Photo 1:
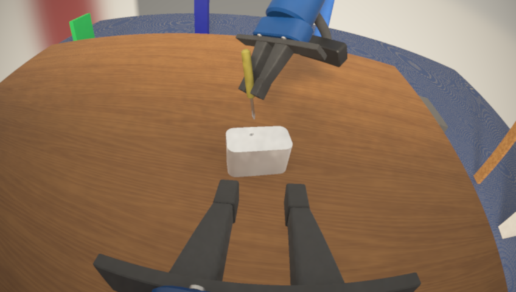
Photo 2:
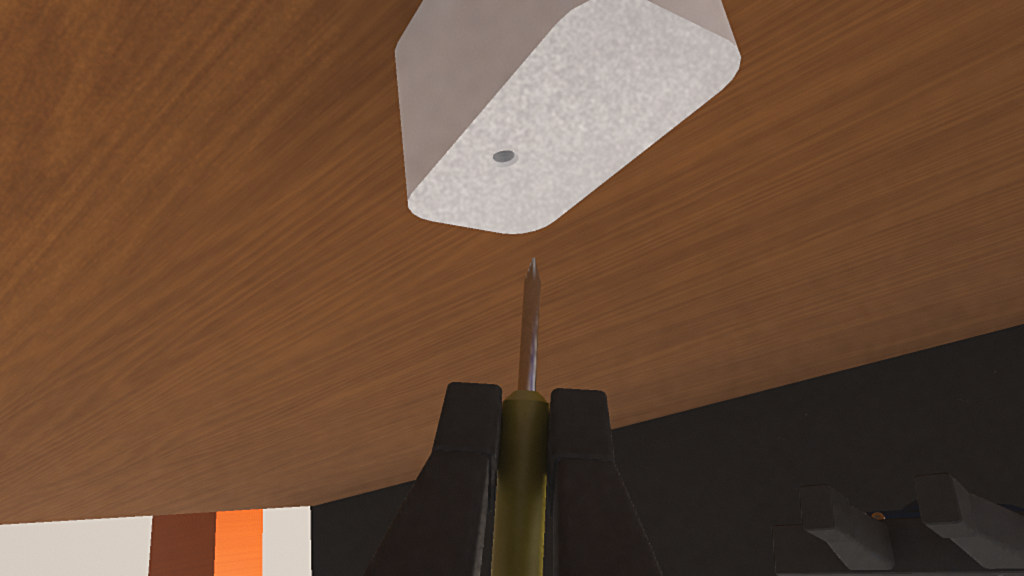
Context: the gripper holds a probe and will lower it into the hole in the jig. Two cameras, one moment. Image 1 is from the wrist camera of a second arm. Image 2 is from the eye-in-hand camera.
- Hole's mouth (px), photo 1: [251, 134]
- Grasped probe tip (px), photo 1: [254, 119]
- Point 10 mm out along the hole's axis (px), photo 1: [251, 127]
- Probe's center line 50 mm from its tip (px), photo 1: [248, 76]
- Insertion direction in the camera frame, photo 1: [-0.08, 0.71, 0.70]
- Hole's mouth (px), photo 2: [504, 159]
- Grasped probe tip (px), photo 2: [533, 258]
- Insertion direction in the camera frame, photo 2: [-0.14, -0.92, 0.38]
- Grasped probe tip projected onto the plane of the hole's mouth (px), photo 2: [517, 157]
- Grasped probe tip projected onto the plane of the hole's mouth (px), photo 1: [252, 135]
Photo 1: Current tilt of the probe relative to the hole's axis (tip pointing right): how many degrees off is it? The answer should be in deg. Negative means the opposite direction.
10.5
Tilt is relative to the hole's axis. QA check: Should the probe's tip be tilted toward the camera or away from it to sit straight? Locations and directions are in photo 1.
The tip should be tilted 5.7° away from the camera.
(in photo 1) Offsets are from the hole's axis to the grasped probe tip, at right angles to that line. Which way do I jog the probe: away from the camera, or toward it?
away
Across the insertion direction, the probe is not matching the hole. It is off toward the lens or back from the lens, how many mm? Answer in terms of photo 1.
Toward the lens, 2.0 mm.
